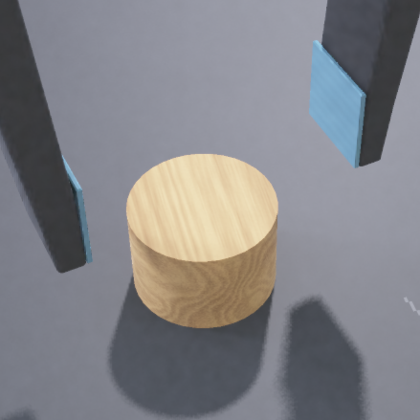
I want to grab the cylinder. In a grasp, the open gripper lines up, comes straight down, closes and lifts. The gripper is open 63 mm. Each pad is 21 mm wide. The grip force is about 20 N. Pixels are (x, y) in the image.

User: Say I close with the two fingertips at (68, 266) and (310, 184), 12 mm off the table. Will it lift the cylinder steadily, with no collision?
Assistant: Yes.
